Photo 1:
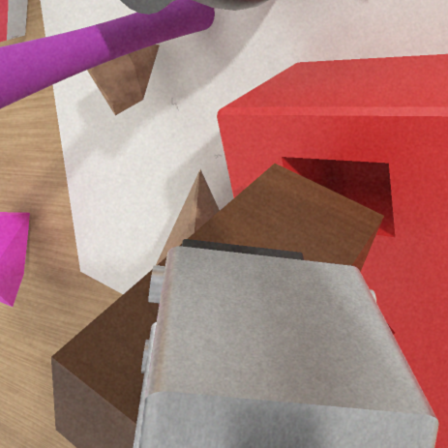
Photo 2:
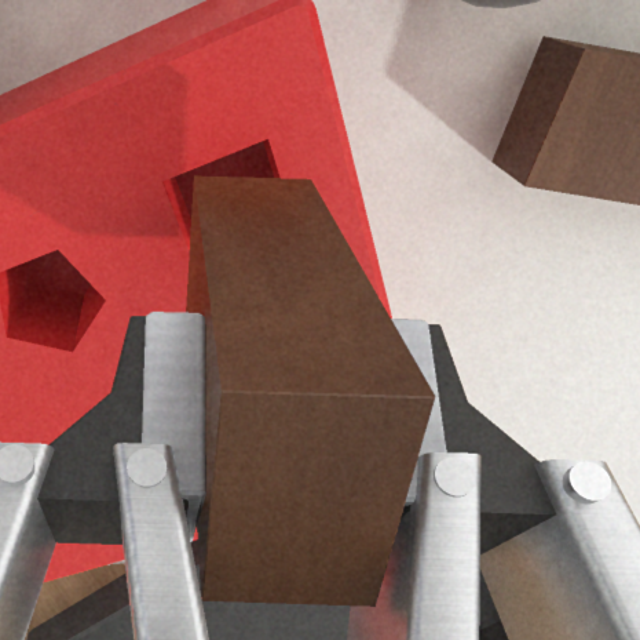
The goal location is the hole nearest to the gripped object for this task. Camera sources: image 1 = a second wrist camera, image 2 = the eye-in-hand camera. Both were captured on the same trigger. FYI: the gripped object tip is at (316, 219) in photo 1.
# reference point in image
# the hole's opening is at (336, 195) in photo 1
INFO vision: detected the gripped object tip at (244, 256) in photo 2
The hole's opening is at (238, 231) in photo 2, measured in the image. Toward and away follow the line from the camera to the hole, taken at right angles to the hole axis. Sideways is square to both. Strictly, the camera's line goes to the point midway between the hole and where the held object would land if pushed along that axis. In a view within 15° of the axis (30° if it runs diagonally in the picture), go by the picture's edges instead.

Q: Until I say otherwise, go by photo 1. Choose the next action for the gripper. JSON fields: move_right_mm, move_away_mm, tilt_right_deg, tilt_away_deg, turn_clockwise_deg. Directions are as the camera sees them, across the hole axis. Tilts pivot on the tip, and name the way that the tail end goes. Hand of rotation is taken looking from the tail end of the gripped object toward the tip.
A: {"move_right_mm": -0.1, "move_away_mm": -0.1, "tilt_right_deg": 0, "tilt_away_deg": 0, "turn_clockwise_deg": -23}
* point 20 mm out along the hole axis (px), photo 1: (304, 233)
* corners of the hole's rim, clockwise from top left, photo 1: (281, 156), (388, 163), (395, 237), (292, 223)
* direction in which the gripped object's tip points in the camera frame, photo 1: [0.53, -0.40, 0.74]
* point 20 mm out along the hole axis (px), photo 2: (248, 270)
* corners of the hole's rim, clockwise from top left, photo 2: (161, 181), (268, 138), (310, 278), (213, 312)
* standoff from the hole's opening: 13.0 mm
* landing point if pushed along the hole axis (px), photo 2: (238, 232)
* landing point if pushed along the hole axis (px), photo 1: (336, 196)
